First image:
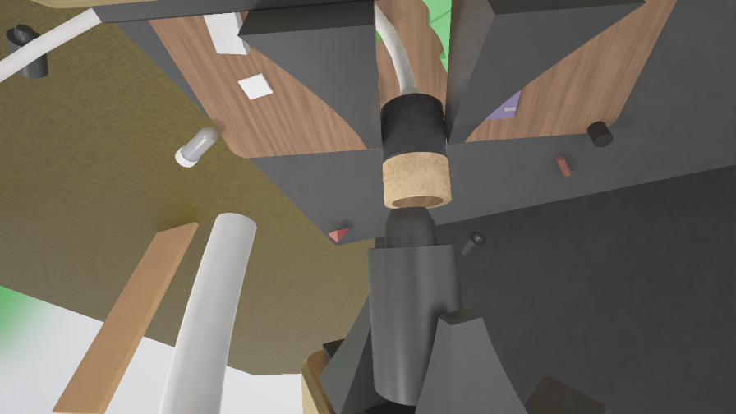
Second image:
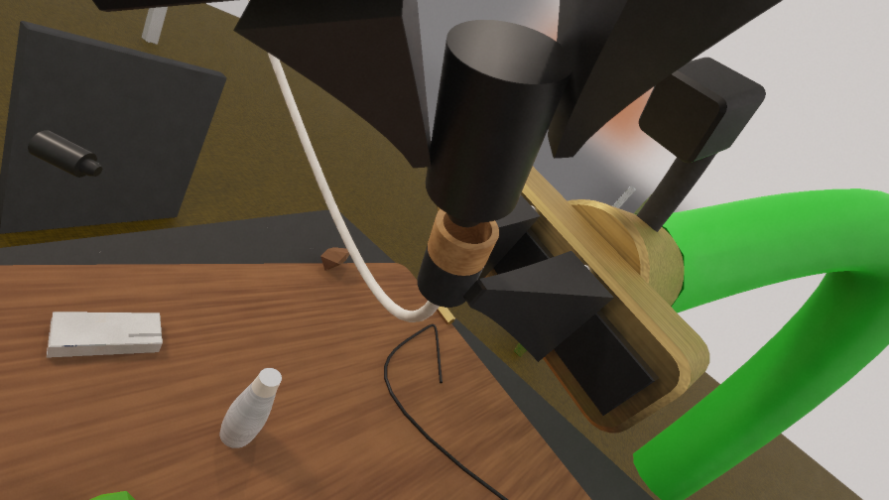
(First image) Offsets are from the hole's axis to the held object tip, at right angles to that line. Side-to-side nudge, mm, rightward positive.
3 mm

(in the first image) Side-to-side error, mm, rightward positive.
-3 mm

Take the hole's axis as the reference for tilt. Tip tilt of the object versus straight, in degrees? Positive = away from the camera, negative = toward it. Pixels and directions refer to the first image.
-6.5°

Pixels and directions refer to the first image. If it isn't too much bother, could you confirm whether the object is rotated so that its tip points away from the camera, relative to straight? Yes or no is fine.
No

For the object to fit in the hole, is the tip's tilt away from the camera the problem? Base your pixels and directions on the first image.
No
